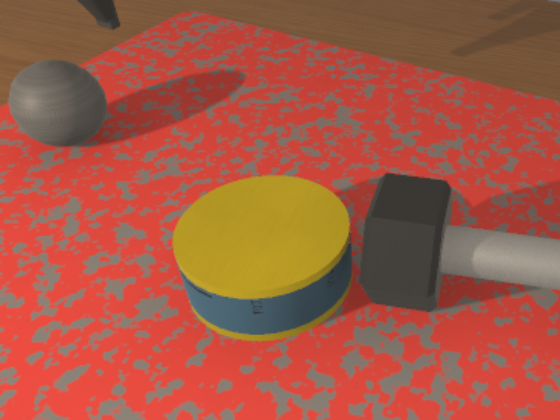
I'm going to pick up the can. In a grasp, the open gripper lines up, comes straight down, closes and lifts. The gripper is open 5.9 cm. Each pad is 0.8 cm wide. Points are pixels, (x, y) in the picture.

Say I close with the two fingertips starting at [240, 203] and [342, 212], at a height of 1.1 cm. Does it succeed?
No
